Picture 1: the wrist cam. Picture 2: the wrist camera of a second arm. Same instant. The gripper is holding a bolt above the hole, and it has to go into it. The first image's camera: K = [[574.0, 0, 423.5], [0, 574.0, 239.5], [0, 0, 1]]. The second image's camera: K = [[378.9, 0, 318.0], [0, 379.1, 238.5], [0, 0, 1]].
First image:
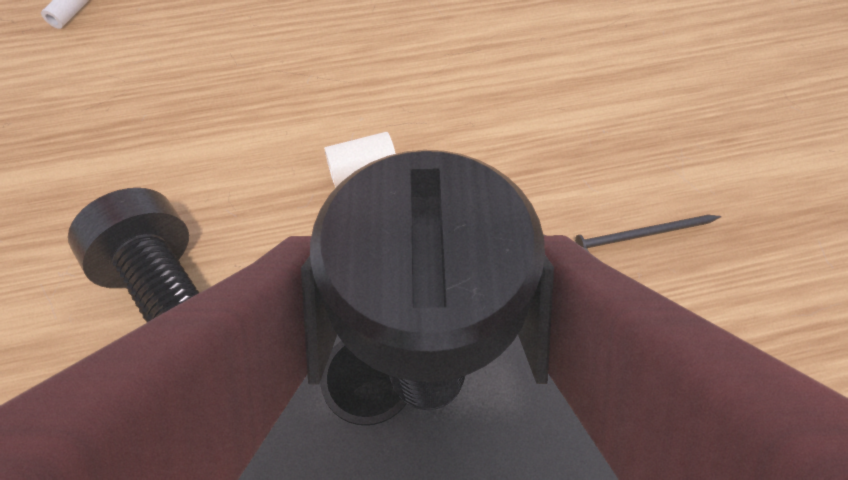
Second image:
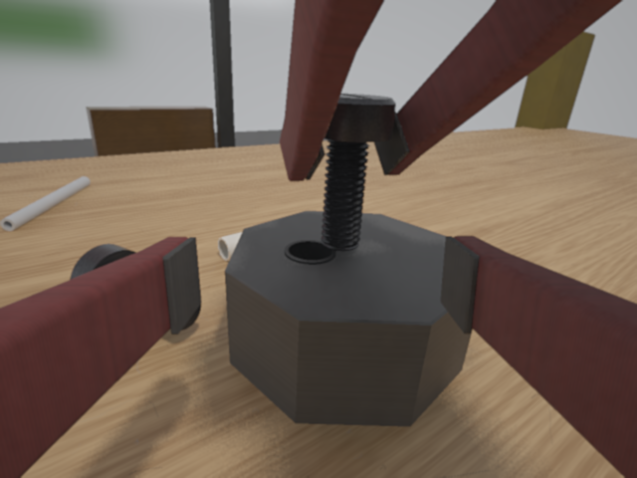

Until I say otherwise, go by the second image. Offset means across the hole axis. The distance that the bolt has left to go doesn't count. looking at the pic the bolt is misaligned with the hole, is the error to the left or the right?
to the right
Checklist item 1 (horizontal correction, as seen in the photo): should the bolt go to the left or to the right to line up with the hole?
Left
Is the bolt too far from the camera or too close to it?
Too far from the camera, by 6.7 mm.
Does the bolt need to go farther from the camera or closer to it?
Closer to the camera, by 6.7 mm.
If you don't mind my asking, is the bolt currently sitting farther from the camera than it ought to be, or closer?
farther
